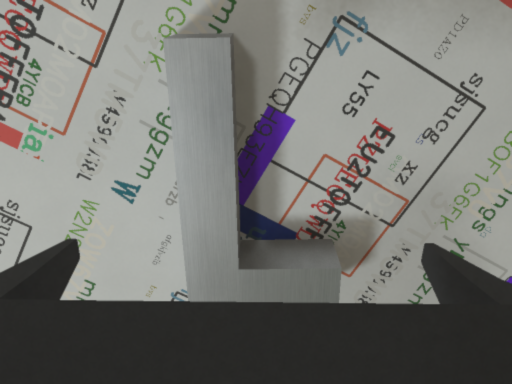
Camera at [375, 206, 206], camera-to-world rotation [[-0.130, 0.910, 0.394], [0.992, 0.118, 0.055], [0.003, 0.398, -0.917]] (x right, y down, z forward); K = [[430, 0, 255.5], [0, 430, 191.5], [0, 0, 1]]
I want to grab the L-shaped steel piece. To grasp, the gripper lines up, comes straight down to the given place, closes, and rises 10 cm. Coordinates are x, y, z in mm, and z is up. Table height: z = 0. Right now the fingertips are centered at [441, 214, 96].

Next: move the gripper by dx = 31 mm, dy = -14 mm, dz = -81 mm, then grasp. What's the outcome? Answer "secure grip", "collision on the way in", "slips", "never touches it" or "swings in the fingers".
secure grip

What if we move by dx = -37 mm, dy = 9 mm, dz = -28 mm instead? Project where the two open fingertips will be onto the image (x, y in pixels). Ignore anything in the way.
[135, 106] and [450, 111]
